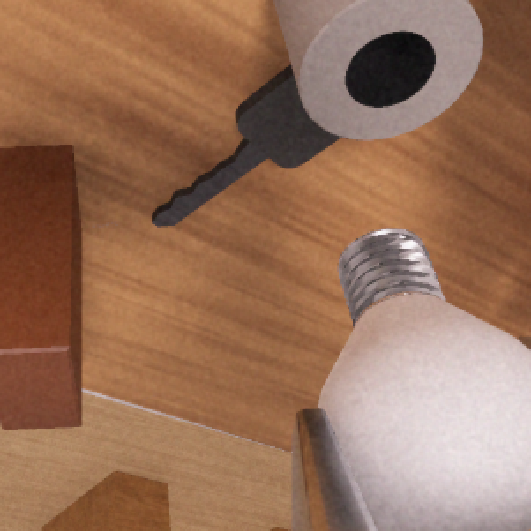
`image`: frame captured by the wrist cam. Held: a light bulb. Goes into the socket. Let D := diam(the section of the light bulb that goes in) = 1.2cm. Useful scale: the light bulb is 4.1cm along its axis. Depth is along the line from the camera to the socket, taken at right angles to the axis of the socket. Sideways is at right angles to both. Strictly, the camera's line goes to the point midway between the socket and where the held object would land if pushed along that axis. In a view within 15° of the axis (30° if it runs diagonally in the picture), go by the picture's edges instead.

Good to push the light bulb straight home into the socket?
Not yet. Swing the light bulb's back end 2° to the far side, pivoting on its leading end. Shift the light bulb 9.5 mm right and 5.0 mm to the near side. Then guide it straight in.
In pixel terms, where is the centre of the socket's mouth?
(389, 70)
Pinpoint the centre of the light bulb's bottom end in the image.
(380, 256)
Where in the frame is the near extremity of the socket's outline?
(379, 36)
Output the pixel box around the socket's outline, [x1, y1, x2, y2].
[345, 31, 435, 107]
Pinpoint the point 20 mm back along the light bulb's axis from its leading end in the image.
(419, 377)
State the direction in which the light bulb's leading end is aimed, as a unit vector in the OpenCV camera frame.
[-0.04, -0.76, 0.65]
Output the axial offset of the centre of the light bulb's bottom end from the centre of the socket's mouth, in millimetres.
29.2
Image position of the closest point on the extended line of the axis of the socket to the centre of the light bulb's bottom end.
(445, 208)
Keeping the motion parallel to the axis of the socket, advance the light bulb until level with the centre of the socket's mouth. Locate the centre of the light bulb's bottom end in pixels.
(337, 119)
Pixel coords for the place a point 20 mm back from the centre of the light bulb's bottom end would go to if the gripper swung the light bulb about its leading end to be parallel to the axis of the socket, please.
(419, 381)
